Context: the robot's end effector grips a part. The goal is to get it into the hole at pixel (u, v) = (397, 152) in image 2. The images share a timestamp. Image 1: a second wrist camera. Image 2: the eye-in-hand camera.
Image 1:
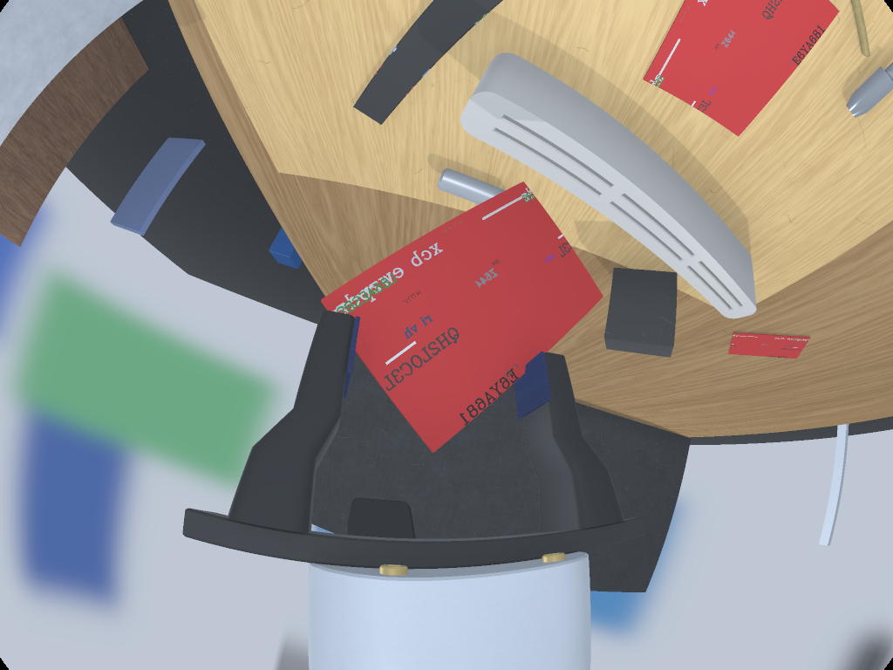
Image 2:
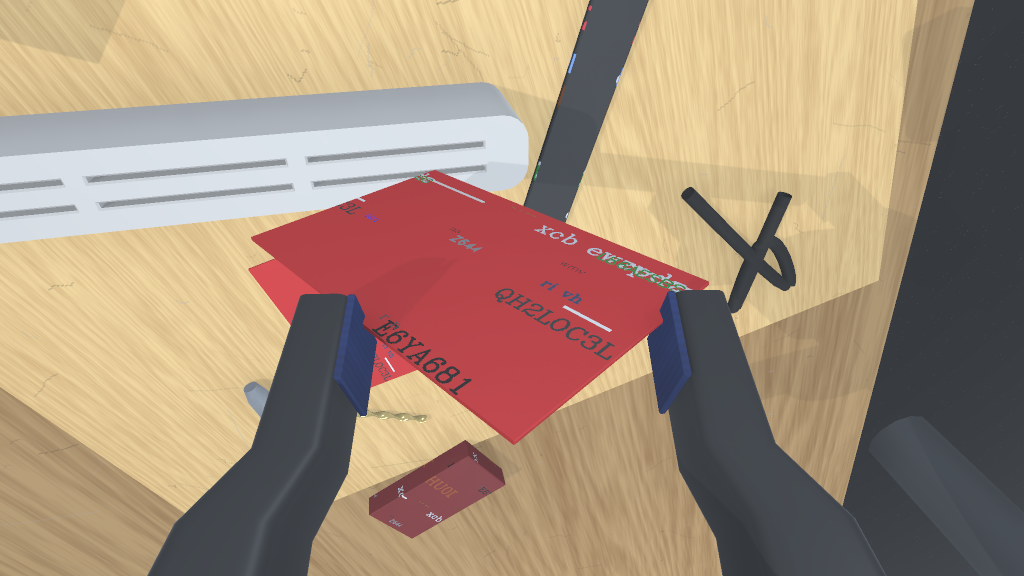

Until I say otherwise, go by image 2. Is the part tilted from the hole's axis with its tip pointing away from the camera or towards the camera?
away
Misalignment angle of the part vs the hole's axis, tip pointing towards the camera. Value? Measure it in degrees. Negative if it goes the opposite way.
-5.9
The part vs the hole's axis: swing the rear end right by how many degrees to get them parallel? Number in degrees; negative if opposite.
-32.2
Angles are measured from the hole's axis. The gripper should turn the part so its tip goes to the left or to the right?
So the tip goes to the right.
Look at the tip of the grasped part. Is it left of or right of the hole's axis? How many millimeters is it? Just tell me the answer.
left, 13.2 mm
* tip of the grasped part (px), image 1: (565, 238)
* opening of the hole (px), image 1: (551, 162)
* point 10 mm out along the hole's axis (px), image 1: (548, 178)
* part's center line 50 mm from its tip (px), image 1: (470, 308)
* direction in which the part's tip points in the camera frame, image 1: [0.75, -0.57, 0.33]
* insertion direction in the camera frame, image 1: [0.31, -0.91, 0.27]
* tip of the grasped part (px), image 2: (352, 201)
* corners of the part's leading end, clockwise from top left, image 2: (256, 234), (430, 171), (430, 173), (257, 237)
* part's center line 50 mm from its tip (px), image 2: (482, 271)
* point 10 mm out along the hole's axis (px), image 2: (399, 165)
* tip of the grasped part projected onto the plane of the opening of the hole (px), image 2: (354, 153)
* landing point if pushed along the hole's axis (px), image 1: (574, 179)
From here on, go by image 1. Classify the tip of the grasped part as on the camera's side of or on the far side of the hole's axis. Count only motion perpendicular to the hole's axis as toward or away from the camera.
far side
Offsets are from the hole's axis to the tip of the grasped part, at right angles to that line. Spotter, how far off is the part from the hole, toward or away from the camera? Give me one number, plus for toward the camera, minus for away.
-7.1 mm
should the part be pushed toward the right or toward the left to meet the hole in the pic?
toward the left
